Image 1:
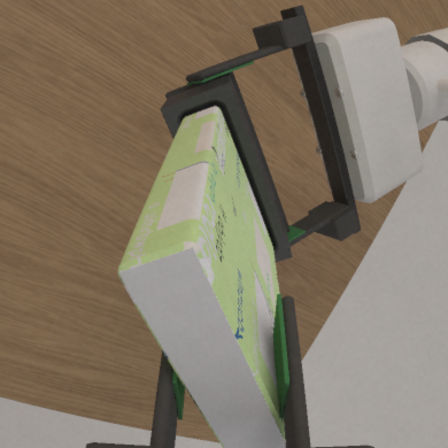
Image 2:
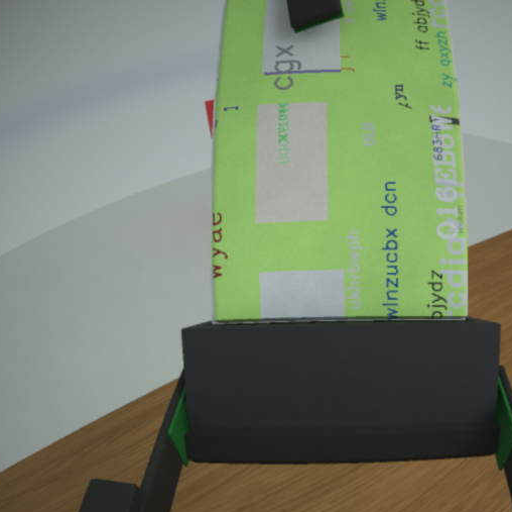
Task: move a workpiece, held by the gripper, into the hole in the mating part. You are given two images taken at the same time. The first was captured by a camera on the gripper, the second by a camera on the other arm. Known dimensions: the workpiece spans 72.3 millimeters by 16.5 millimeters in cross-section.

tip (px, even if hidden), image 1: (230, 187)
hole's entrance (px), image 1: (231, 187)
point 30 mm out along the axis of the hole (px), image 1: (230, 216)
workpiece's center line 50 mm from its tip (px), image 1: (229, 242)
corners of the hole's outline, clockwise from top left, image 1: (176, 116), (220, 99), (278, 251), (239, 263)
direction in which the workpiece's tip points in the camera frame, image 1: [0.01, -0.57, 0.82]
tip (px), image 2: (340, 318)
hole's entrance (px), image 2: (341, 319)
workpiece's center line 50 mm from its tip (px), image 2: (338, 151)
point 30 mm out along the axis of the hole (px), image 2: (339, 216)
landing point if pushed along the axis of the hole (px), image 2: (340, 319)
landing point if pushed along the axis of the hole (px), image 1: (230, 187)

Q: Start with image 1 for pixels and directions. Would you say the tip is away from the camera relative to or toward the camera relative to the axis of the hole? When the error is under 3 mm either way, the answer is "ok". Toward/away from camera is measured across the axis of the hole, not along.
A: ok

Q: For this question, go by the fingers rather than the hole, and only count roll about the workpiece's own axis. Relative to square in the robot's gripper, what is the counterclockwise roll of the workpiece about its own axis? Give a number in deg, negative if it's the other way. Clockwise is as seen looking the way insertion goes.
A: 21
